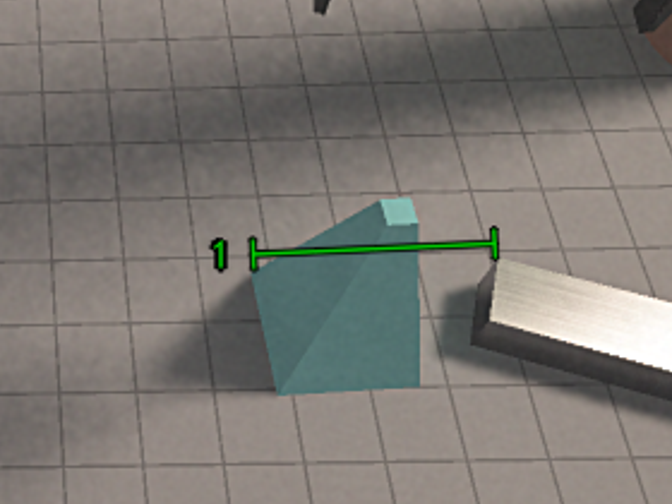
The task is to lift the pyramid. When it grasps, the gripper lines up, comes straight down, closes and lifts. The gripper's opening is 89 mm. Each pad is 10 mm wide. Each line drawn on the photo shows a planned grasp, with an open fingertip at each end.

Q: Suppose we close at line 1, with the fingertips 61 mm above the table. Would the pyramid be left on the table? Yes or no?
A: No
